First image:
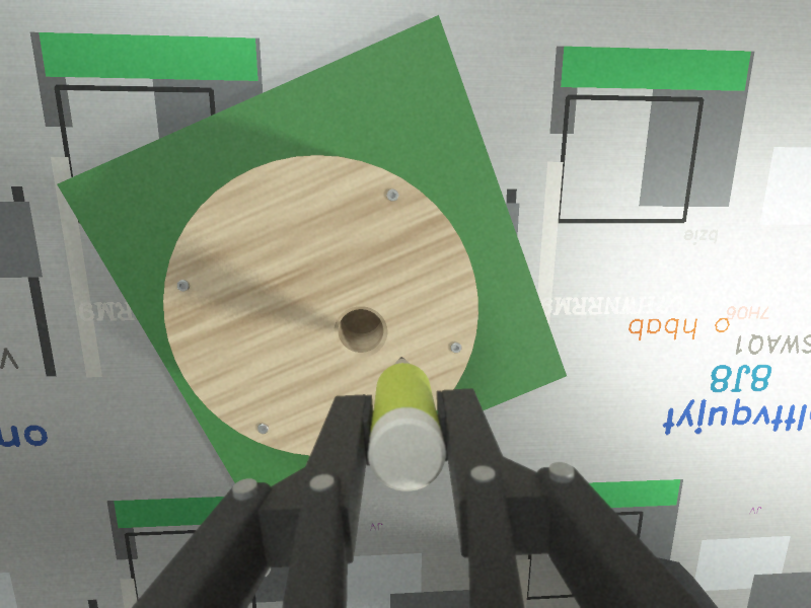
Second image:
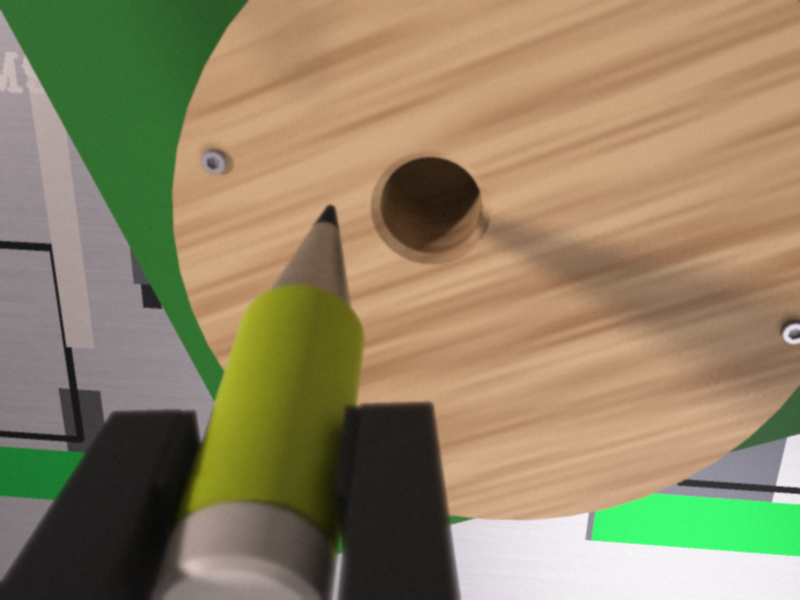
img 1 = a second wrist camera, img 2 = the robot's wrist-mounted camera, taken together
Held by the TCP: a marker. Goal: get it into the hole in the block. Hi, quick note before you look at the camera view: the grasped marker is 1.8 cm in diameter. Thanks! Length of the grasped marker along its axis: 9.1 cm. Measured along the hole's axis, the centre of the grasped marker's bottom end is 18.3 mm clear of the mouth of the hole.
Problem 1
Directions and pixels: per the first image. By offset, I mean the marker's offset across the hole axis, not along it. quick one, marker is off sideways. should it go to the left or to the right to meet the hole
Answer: to the left
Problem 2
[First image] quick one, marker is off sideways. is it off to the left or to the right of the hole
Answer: to the right
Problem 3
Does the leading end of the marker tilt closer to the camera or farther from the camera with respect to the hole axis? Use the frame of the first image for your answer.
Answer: farther
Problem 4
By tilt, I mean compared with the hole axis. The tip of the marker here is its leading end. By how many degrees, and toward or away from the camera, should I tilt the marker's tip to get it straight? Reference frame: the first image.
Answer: 7 degrees, toward the camera.
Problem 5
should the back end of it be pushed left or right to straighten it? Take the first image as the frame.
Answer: right
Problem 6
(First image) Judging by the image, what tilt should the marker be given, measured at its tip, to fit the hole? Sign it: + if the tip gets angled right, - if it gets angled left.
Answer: -2°
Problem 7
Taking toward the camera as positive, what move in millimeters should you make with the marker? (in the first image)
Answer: 7.0 mm
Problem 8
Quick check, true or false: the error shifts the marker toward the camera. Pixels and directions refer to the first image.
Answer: False
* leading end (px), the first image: (401, 358)
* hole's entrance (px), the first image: (360, 332)
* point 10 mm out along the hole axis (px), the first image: (360, 339)
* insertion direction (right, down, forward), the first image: [-0.07, -0.25, 0.97]
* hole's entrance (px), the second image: (430, 209)
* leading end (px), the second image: (330, 209)
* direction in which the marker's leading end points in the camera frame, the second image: [0.04, -0.54, 0.84]
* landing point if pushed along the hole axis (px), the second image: (345, 176)
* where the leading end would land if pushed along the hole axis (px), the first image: (399, 344)
